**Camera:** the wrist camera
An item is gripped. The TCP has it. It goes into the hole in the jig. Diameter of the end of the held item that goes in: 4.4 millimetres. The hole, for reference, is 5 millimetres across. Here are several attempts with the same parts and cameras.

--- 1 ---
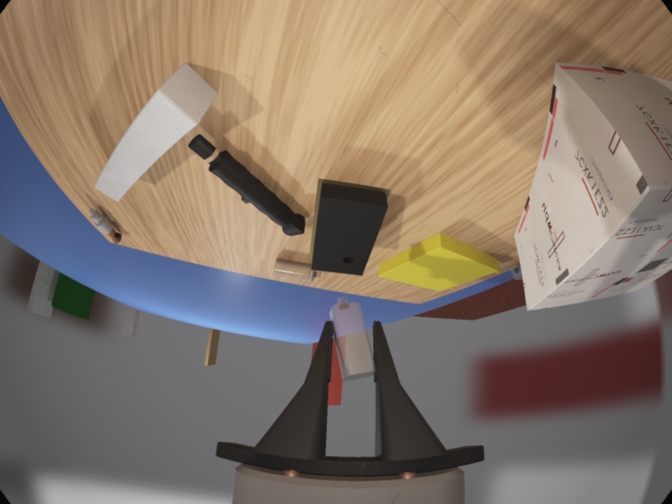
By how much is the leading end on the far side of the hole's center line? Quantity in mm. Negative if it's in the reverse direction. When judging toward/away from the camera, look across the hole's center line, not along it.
0
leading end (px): [342, 298]
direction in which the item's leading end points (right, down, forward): [-0.18, -0.76, 0.63]

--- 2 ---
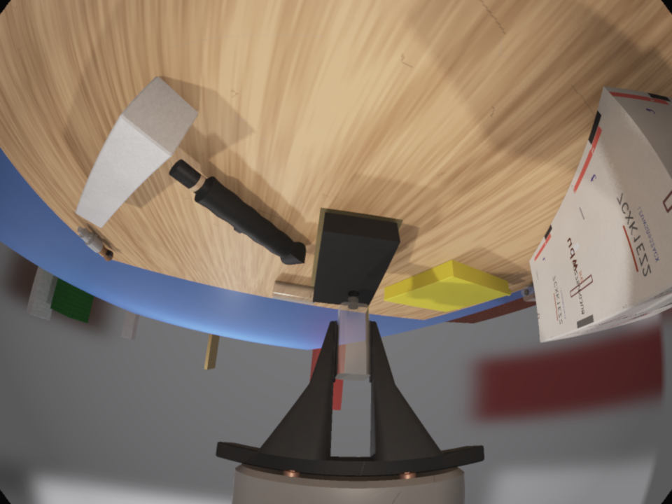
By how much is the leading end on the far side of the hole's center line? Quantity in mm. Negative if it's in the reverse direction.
0
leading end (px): [353, 298]
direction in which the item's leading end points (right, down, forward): [0.04, -0.75, 0.66]

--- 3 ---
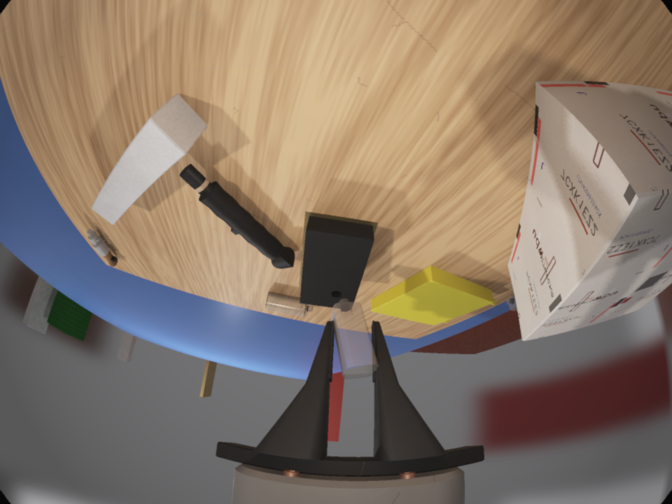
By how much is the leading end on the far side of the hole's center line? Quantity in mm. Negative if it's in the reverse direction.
-5
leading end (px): [343, 301]
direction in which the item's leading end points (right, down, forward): [-0.15, -0.61, 0.77]

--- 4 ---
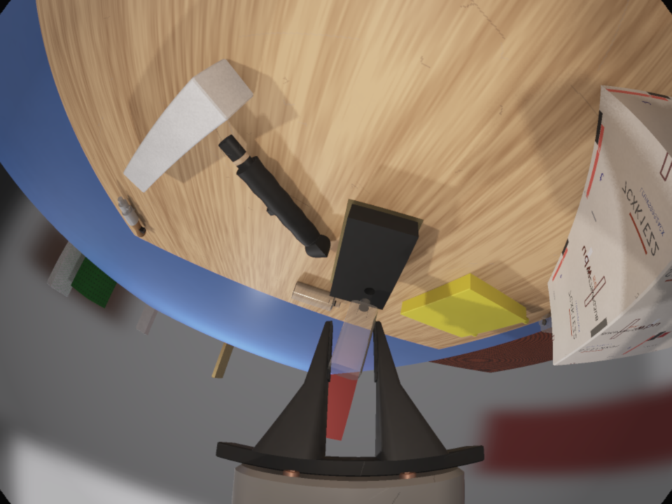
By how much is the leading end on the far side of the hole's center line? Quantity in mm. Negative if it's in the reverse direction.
1
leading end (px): [365, 301]
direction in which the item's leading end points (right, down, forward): [0.29, -0.63, 0.72]

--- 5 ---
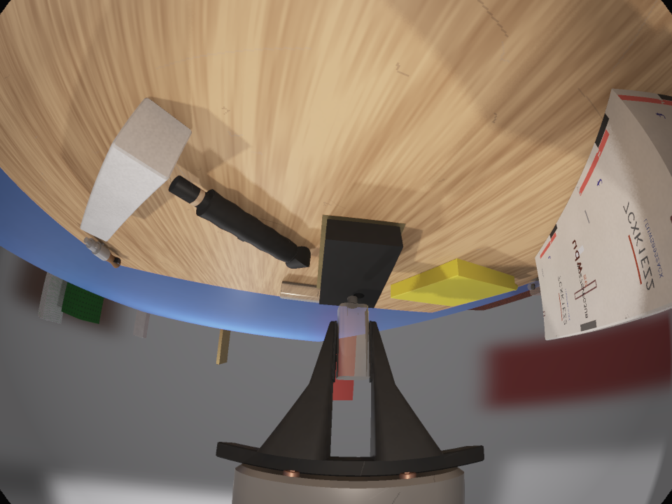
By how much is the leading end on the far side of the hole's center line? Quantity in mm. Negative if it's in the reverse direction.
-3
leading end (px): [352, 298]
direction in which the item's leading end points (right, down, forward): [0.02, -0.81, 0.59]

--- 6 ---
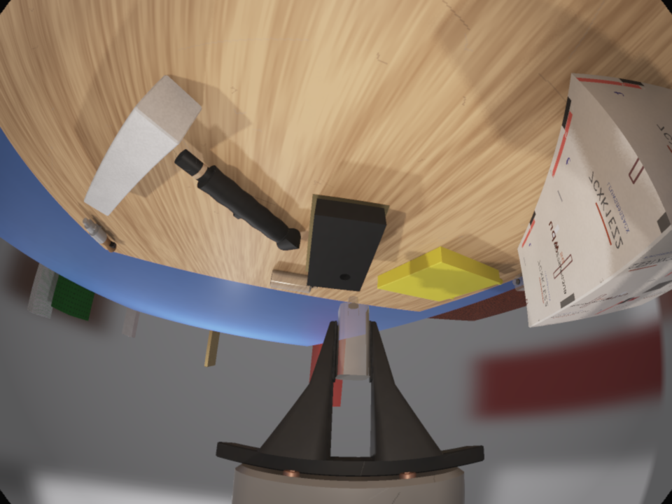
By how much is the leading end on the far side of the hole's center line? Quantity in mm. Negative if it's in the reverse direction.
-1
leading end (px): [353, 298]
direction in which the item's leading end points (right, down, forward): [0.04, -0.78, 0.63]

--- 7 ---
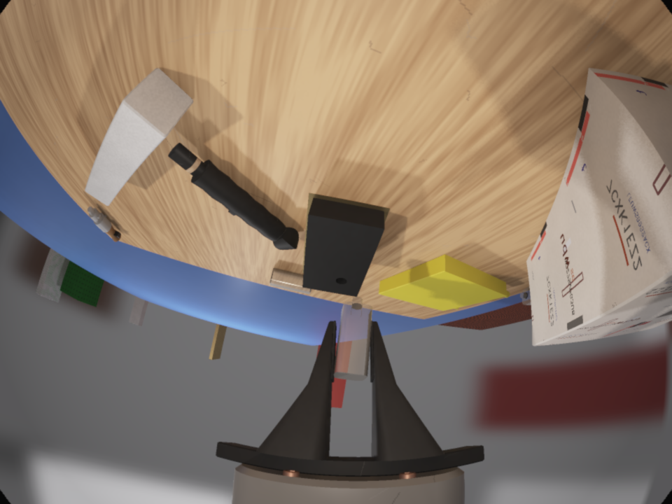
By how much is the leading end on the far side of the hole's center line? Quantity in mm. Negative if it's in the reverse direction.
2
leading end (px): [357, 299]
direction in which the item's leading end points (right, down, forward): [0.13, -0.75, 0.65]

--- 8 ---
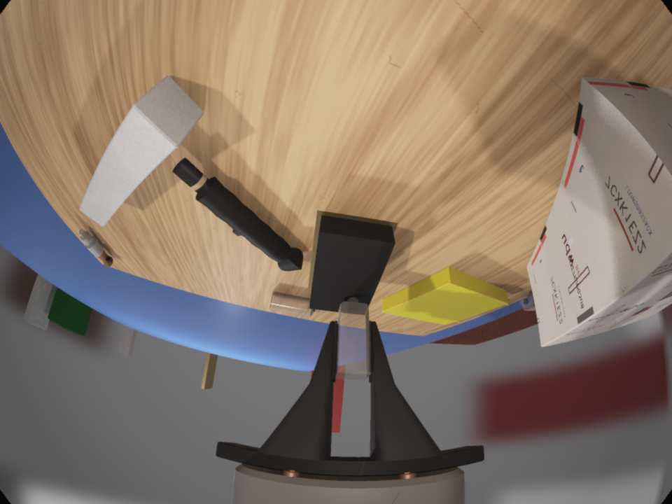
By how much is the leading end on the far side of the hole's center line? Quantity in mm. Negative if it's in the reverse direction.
0
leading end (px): [353, 300]
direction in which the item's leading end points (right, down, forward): [0.04, -0.69, 0.72]
